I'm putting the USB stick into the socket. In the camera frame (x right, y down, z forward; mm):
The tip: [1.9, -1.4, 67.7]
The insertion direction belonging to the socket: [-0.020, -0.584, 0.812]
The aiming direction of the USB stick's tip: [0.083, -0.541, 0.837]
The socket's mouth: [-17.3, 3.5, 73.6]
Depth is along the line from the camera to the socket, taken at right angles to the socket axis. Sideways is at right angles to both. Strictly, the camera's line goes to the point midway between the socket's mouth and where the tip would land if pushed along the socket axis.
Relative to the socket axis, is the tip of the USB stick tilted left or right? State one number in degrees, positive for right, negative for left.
6
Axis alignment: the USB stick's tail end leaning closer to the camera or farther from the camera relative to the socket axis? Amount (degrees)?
2 degrees closer
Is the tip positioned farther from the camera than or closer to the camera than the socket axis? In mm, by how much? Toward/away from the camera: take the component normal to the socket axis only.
10.2 mm closer
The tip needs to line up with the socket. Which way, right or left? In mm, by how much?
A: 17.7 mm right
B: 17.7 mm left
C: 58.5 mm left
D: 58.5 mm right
B
